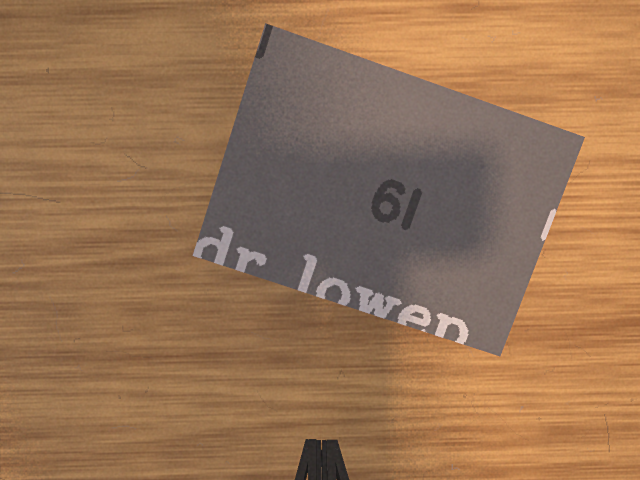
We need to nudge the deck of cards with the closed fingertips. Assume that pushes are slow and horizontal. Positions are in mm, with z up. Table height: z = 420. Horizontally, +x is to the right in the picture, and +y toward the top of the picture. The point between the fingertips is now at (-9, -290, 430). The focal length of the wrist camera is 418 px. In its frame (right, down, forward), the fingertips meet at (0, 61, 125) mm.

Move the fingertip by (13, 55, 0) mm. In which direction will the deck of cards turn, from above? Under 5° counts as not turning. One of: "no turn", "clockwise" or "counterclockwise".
no turn

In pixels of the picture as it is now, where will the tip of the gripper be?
(367, 262)

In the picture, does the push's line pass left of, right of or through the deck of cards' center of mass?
Through it
